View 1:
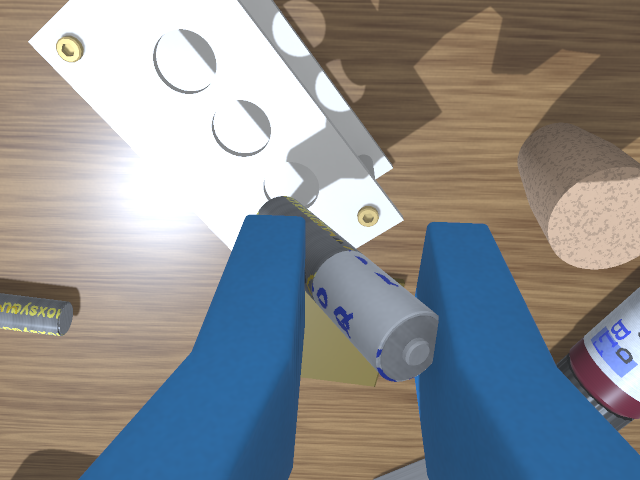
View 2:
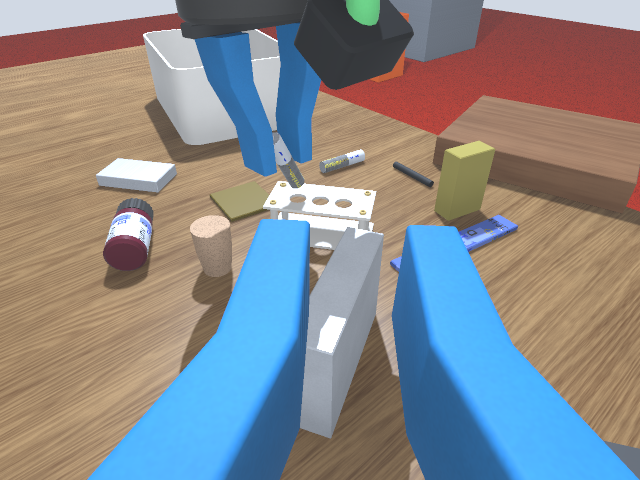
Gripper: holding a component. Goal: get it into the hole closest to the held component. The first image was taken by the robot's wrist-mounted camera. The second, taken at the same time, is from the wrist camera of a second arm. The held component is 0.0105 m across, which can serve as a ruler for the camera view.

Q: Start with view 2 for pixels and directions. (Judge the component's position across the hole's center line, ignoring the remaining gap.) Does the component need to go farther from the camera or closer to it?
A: Closer to the camera, by 2.3 mm.
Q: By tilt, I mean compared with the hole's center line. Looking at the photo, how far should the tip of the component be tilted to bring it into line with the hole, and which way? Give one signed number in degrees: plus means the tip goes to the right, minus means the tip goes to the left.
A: -19°
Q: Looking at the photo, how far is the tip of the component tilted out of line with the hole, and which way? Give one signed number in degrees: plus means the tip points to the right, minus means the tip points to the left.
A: 19°
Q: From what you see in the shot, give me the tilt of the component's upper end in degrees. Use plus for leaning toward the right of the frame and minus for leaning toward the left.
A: -19°
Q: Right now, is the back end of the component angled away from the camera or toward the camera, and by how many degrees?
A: Toward the camera, 22 degrees
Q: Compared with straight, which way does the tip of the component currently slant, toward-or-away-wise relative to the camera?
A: Away from the camera
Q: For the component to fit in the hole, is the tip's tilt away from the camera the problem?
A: Yes
